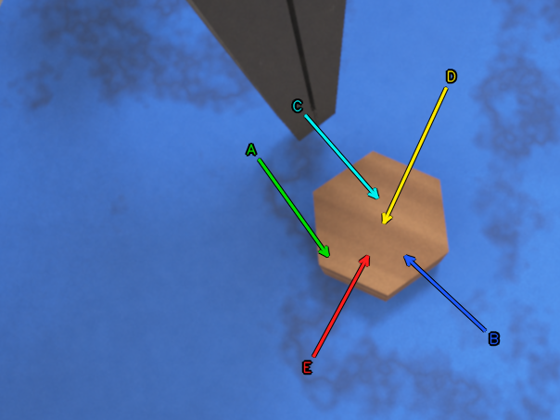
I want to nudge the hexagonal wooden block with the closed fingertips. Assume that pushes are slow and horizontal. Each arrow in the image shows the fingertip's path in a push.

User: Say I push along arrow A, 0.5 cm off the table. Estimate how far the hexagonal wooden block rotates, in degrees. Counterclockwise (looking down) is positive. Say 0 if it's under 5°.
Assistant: 28
